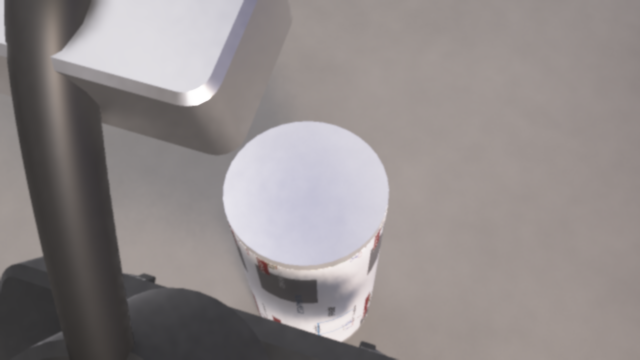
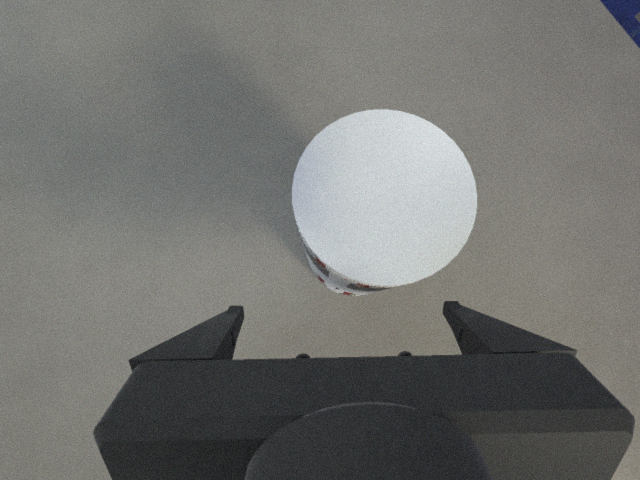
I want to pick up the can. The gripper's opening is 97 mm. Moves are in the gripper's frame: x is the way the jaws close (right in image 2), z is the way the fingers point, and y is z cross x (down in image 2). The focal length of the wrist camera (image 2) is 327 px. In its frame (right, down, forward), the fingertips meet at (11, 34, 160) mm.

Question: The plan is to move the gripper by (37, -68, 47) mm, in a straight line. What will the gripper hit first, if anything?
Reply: The can

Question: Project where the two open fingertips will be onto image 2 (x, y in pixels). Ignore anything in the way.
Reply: (316, 152) and (497, 148)

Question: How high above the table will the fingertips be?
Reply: 70 mm

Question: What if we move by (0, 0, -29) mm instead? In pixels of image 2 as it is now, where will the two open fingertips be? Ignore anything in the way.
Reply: (229, 354) and (467, 349)

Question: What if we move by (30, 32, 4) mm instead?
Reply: (308, 355) and (488, 351)
